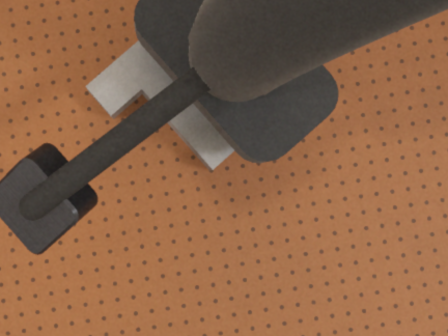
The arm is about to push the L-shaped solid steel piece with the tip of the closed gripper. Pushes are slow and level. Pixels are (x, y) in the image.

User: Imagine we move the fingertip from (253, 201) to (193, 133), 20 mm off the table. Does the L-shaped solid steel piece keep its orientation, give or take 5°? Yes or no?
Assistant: Yes
